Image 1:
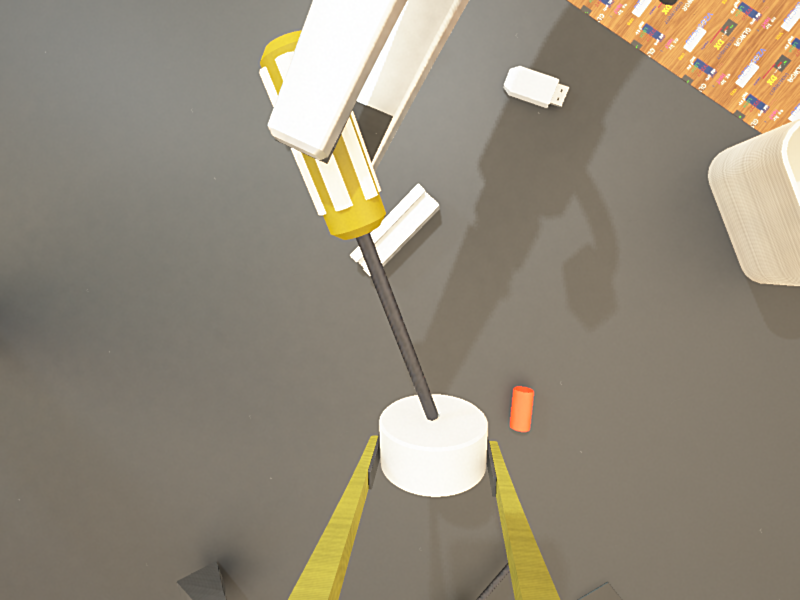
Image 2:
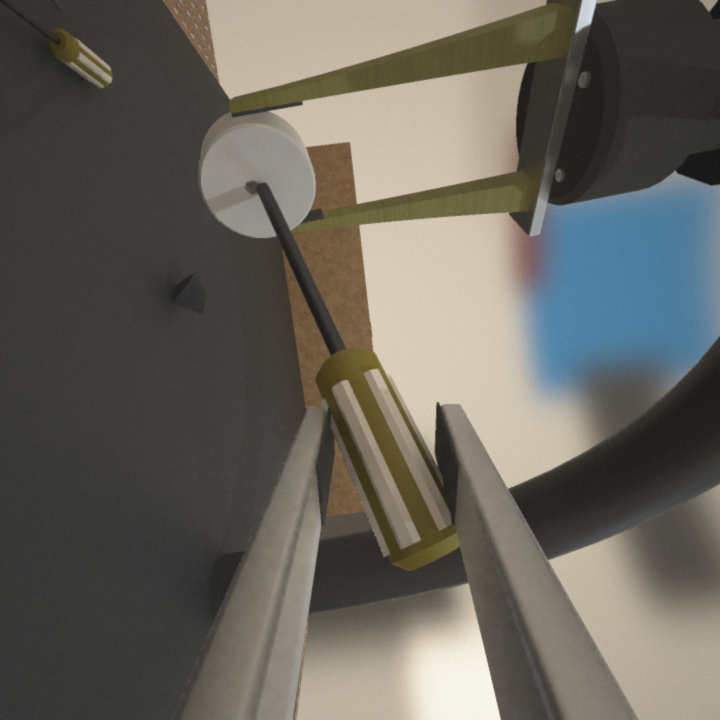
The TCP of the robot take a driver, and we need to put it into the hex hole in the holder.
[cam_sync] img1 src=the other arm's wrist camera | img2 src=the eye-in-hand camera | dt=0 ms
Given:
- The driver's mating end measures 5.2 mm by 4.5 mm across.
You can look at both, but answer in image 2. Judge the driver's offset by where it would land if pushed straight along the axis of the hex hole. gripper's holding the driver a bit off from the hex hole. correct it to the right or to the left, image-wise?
to the left

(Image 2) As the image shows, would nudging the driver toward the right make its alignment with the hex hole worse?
Yes

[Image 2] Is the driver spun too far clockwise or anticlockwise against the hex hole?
clockwise

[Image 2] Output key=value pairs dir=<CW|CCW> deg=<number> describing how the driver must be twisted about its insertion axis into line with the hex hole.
dir=CCW deg=8

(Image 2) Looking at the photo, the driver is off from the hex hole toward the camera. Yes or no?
Yes

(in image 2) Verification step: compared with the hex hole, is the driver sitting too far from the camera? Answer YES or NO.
NO

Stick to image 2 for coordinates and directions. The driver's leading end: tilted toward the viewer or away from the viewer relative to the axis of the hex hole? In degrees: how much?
15° toward

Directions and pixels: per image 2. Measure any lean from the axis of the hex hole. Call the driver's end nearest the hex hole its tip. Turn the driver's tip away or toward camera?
away

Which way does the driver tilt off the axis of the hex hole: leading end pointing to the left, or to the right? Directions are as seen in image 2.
Left
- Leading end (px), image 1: [433, 417]
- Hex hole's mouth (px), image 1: [433, 414]
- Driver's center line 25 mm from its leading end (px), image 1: [413, 365]
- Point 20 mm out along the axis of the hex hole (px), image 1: [433, 368]
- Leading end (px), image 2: [262, 187]
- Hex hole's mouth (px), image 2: [252, 188]
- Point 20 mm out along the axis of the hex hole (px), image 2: [254, 213]
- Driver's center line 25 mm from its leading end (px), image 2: [284, 234]
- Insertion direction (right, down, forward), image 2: [-0.22, -0.70, 0.68]
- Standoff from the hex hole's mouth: 0.9 mm
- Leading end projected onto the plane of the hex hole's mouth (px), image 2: [262, 186]
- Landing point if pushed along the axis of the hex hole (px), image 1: [433, 419]

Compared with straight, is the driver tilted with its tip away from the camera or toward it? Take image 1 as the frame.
It's tilted with its tip away from the camera.
